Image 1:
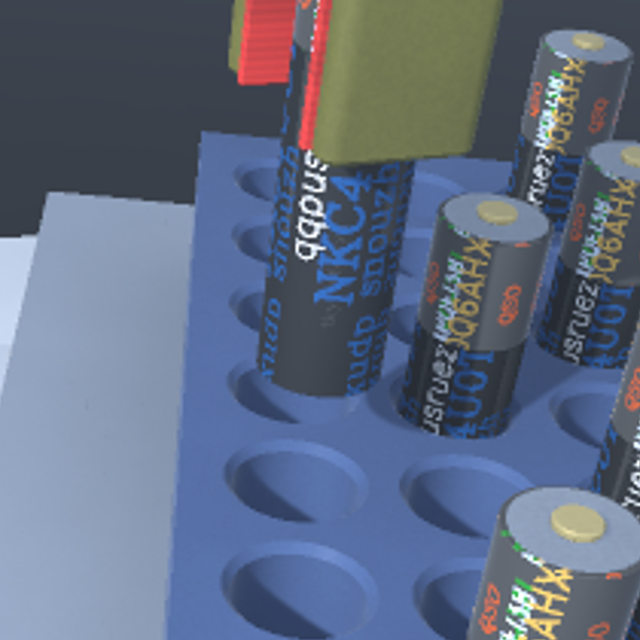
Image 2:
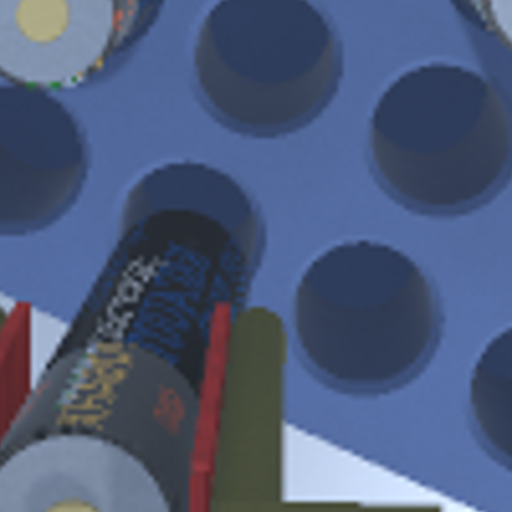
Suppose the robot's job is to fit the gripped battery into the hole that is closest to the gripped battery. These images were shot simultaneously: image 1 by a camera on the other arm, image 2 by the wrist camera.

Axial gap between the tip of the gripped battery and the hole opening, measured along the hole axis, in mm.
20.1 mm
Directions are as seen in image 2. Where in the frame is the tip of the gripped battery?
(178, 280)
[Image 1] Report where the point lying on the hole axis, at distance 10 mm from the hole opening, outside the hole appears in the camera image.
(304, 424)
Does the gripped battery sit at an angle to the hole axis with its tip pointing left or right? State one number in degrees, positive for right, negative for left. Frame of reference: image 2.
2
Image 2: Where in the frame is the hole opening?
(186, 235)
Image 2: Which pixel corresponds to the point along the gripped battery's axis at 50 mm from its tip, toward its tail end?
(107, 455)
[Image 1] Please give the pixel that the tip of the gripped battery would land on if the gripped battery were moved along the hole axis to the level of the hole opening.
(300, 482)
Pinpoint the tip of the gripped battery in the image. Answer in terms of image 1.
(318, 368)
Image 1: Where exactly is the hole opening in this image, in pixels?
(296, 479)
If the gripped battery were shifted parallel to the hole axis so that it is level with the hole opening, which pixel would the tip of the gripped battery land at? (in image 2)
(192, 233)
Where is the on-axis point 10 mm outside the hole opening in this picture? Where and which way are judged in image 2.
(179, 257)
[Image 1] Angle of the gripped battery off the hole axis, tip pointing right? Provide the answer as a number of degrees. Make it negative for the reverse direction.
1
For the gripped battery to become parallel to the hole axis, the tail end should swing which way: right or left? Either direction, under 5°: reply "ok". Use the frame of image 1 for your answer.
ok
